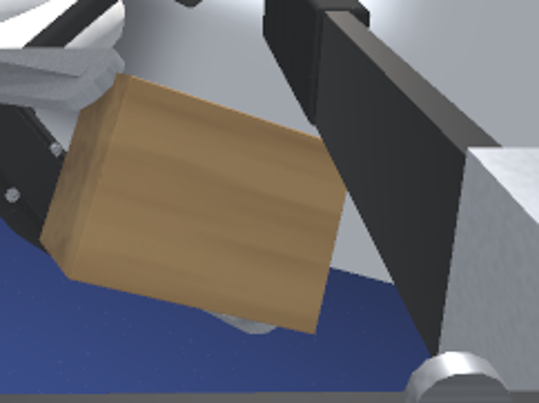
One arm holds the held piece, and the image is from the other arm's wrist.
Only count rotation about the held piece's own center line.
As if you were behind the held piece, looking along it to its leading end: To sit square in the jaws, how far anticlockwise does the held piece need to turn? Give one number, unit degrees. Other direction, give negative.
+31
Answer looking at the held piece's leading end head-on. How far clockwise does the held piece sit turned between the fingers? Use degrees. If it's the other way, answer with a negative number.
-31
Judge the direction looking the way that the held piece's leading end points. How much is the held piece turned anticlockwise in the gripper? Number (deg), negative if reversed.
-31
